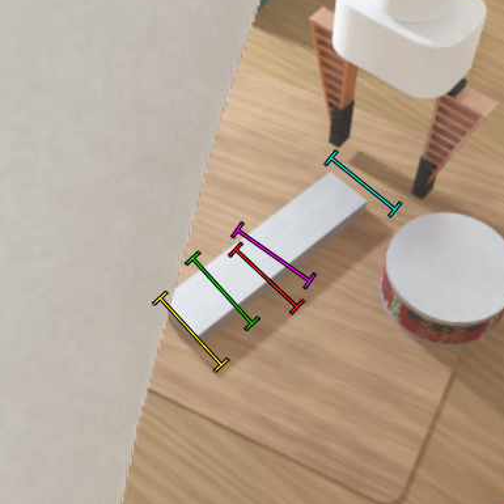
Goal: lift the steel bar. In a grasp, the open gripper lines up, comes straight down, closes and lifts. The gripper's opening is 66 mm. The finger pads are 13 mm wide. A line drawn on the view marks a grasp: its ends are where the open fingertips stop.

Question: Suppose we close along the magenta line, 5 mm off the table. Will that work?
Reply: Yes
